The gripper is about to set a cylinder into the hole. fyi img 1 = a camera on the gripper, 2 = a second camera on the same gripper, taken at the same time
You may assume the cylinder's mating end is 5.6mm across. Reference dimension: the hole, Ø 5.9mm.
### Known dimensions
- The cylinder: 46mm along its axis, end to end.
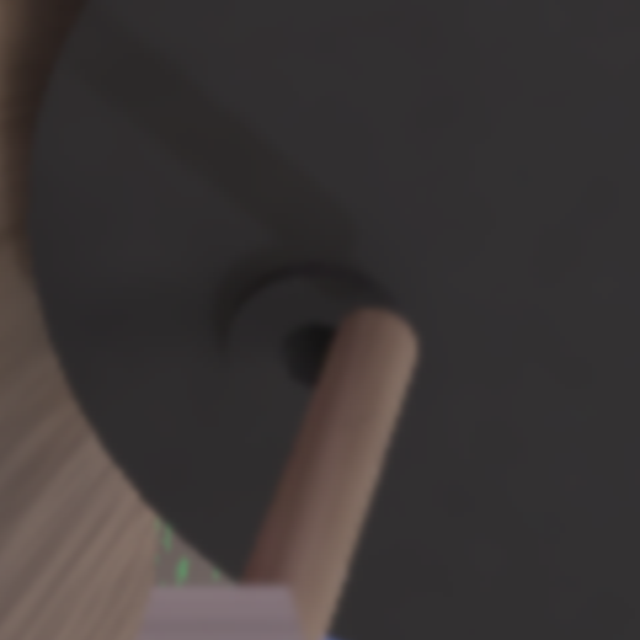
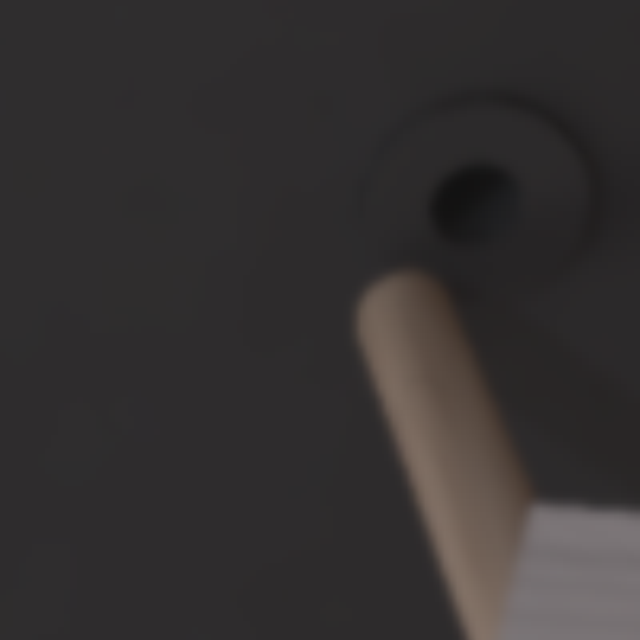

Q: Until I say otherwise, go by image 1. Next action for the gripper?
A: Tilt the cylinder's tail end 7° right and 5° towards the camera, pivoting on its tip. Move the cylinder 3.9 mm left and 5.4 mm away from the camera. Then push it straight in.

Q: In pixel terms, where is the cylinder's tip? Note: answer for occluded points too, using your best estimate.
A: (379, 337)

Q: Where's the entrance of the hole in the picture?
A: (319, 357)

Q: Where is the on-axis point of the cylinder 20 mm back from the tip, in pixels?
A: (302, 552)

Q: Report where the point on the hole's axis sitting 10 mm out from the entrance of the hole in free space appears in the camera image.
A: (301, 449)

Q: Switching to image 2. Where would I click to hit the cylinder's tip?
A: (401, 310)

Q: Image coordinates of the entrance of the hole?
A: (477, 206)

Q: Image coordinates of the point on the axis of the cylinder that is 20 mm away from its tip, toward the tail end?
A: (489, 529)

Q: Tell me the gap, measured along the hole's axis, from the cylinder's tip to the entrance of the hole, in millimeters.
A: 3.4 mm

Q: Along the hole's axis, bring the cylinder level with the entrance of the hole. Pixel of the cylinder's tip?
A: (396, 276)

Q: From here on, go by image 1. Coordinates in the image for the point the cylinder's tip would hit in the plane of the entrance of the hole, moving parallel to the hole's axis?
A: (383, 308)

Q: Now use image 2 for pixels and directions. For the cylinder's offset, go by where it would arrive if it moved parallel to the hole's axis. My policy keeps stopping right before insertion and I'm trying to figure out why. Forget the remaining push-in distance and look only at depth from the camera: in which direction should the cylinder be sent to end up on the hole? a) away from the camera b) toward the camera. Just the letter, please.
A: b

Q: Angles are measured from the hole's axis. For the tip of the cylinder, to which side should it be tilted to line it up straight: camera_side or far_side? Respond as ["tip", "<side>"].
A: ["tip", "camera_side"]

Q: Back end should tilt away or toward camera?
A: away
